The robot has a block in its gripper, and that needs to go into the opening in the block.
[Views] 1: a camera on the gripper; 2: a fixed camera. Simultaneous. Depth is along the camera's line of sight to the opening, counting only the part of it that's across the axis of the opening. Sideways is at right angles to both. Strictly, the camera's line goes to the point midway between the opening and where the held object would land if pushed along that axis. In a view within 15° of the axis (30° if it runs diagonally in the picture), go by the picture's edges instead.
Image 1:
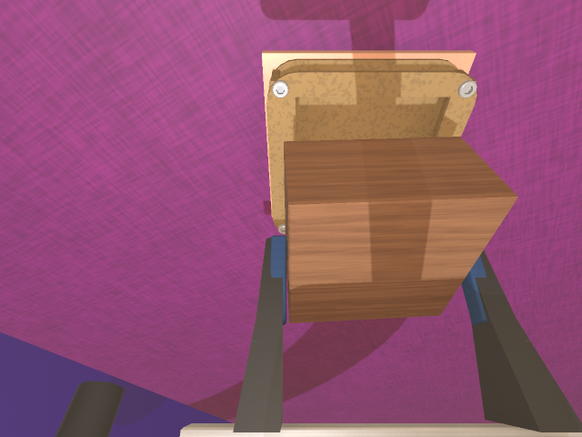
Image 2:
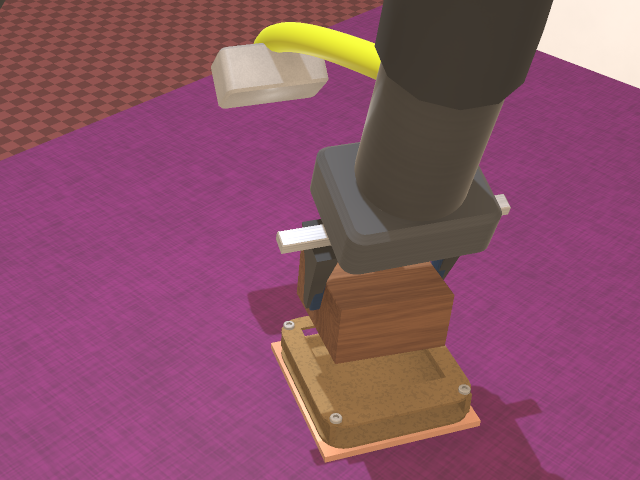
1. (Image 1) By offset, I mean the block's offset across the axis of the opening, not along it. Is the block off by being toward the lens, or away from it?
Away from the lens, 1.3 mm.

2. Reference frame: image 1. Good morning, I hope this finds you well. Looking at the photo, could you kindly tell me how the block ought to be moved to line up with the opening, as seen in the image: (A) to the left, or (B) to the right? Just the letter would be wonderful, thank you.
B

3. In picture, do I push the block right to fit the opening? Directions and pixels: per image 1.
Yes

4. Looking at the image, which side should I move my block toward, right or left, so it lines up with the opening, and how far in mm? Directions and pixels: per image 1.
Right, 5.2 mm

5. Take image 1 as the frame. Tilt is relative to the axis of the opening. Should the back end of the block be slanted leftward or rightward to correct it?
It should be slanted leftward.
